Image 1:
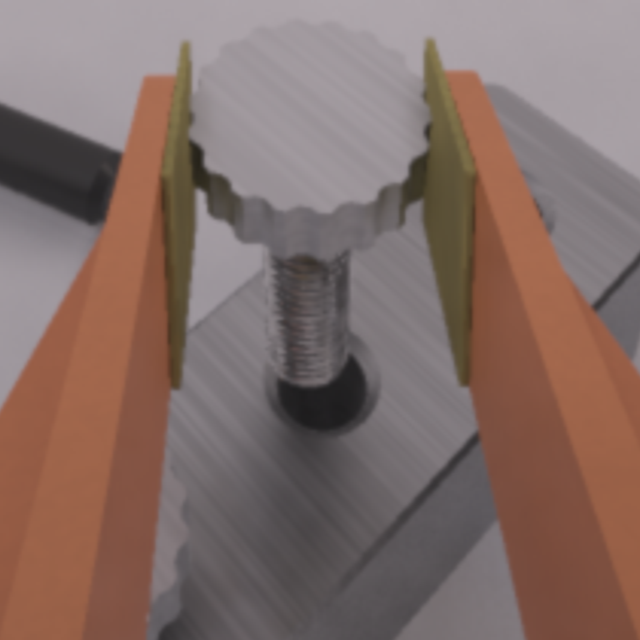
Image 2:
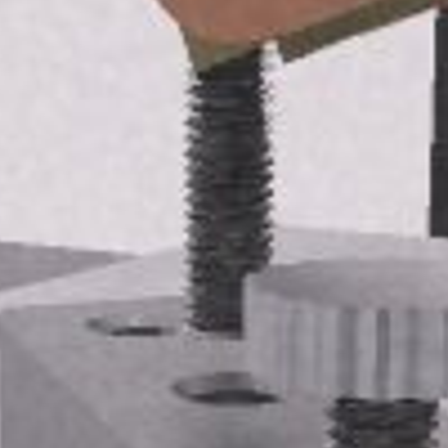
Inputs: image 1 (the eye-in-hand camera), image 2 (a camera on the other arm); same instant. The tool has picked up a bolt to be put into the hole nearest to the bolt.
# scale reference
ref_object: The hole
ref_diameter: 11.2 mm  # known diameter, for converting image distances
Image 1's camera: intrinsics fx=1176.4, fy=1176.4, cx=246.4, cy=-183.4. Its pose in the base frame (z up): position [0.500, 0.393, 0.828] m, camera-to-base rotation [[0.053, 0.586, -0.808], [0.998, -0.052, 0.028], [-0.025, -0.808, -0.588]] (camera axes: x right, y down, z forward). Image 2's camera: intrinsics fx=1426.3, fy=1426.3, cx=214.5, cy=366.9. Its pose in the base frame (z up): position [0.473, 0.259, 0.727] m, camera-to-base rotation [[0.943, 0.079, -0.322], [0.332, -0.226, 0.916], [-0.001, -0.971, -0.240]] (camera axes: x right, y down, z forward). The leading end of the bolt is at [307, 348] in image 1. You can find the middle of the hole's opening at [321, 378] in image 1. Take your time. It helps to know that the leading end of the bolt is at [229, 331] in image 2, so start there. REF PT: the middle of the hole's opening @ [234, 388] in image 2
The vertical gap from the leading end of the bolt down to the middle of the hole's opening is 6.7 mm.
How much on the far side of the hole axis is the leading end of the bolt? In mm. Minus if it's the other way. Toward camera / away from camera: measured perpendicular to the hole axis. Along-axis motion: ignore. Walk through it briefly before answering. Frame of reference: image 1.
Image 1: tip at [307, 348], hole at [321, 378]
Image 2: tip at [229, 331], hole at [234, 388]
Let g be the gap along the axis, d the offset away from image 1's camera, and s the offset to the right in image 1
s ≈ -1.8 mm
In image 1 it looks 3.1 mm out along the axis: 0.48 g + 0.88 d + 0.01 s = 3.1
In image 2 it looks 6.1 mm out along the axis: 0.97 g + 0.11 d + 0.23 s = 6.1
Solving: g = 6.7 mm, d = -0.1 mm
=> -0.1
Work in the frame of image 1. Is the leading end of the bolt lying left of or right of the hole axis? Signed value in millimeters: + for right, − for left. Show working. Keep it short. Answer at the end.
Tip at [307, 348], hole at [321, 378]
Gap along the axis ≈ 6.7 mm
Pushed straight in, it lands at [306, 378]
Its miss has a component of 15.0 px left
Scale that way ≈ 8.17 px/mm
Offset = 15.0 / 8.17 = 1.8 mm
=> -1.8
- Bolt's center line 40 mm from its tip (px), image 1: [308, 130]
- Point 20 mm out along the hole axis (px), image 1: [323, 284]
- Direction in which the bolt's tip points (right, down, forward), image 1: [0.03, 0.81, 0.59]
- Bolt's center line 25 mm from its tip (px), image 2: [229, 96]
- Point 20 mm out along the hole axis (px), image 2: [235, 206]
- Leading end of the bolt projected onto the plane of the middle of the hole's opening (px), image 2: [228, 392]
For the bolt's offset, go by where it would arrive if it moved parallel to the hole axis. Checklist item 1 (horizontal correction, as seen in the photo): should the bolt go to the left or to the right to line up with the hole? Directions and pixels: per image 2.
Right
